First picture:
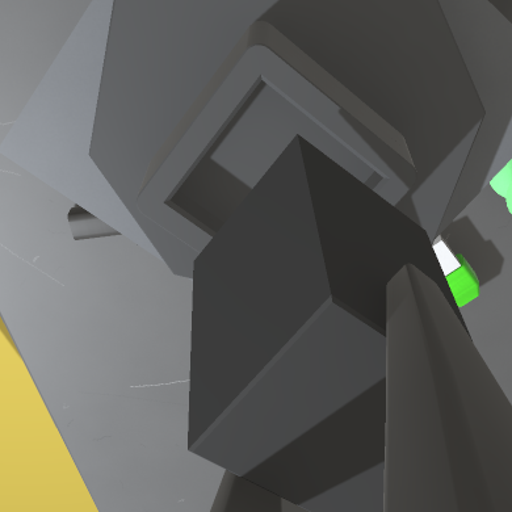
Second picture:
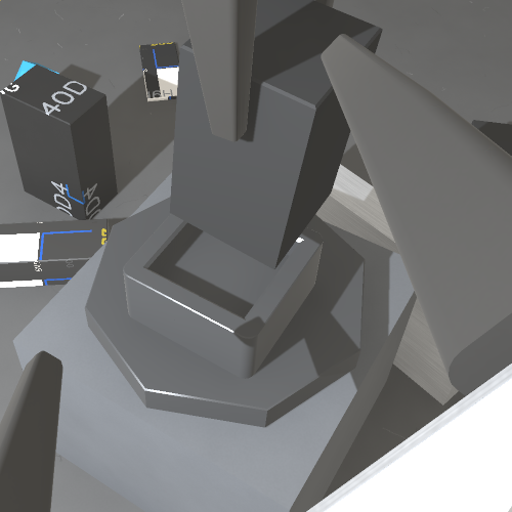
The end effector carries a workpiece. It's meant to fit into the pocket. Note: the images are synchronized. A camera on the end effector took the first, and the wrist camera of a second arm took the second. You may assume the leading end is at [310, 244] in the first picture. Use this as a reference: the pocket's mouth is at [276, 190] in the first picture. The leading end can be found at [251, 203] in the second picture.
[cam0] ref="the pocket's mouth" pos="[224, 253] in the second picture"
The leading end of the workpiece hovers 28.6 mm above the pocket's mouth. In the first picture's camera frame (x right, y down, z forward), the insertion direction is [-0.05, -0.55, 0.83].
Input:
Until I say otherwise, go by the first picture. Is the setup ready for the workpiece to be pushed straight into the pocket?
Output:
No. Swing the workpiece's tail end 4° left and 4° to the near side, pivoting on its leading end. Shift the workpiece 8.3 mm left and 2.8 mm to the near side. Then guide it straight in.
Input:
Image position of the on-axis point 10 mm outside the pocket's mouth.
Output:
[276, 204]
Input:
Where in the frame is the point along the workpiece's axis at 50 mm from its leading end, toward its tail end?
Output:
[332, 365]
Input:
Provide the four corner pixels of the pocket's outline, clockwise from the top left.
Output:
[261, 81], [383, 179], [289, 286], [169, 201]
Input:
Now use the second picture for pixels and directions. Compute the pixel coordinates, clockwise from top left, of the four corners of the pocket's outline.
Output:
[206, 198], [299, 240], [244, 316], [147, 266]
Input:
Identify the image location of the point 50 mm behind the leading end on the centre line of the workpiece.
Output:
[273, 92]
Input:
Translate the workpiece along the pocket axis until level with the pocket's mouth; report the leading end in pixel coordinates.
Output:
[247, 256]
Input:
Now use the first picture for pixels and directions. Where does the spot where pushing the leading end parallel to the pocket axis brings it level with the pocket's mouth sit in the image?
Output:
[307, 199]
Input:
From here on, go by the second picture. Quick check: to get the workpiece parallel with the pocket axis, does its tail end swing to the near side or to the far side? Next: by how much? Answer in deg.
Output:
Far side, 3°
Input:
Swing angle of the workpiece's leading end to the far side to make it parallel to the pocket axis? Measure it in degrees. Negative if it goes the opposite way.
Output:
-3
